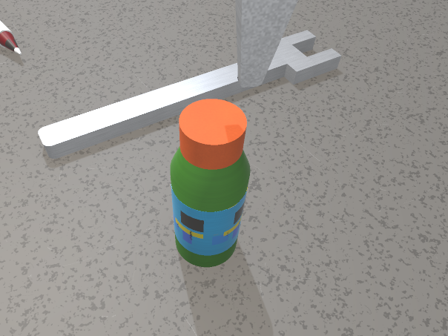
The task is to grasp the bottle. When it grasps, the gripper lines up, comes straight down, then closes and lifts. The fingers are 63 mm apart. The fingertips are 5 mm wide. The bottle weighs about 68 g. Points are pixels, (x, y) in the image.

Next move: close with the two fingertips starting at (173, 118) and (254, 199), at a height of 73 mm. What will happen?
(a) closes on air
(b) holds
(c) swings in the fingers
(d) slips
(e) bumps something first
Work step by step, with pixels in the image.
Way in: clear.
The fingers overlap it by 23 mm from their tips.
Width at the pads: 32 mm
Once gripped, the pads press on it about 25° from head-on.
Weight: about 68 g
Center of mass: (208, 197), 1 mm horizontally from the middle of where it's gripped
The pads can hold that.
Answer: b
